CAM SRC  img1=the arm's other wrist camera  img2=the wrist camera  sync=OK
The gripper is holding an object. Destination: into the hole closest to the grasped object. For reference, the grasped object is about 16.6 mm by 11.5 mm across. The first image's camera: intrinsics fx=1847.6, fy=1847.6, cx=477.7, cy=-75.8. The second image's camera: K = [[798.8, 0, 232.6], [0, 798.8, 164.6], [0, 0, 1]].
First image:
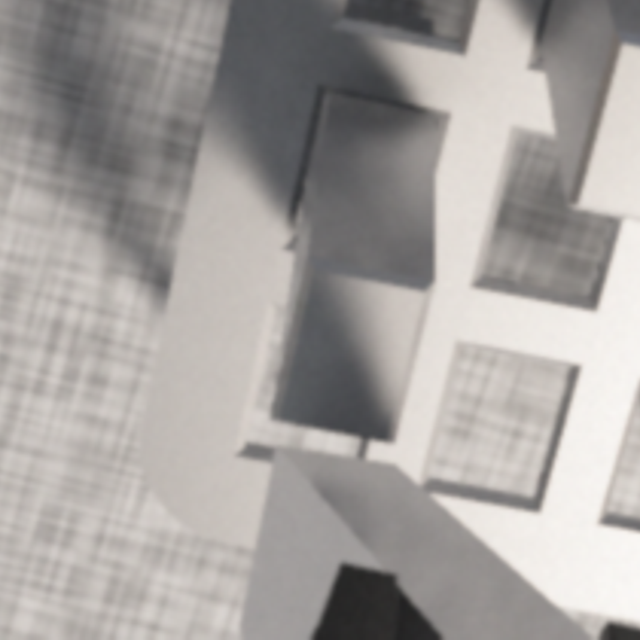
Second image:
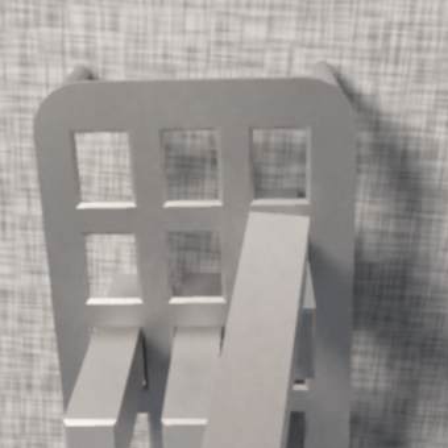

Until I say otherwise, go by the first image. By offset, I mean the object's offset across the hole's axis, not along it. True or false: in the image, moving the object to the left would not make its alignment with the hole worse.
True
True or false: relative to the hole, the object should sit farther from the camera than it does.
True
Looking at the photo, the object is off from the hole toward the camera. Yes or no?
Yes
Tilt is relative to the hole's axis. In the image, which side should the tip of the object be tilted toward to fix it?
Right
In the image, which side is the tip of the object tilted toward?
Left
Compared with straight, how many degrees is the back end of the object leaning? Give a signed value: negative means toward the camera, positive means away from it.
-23°
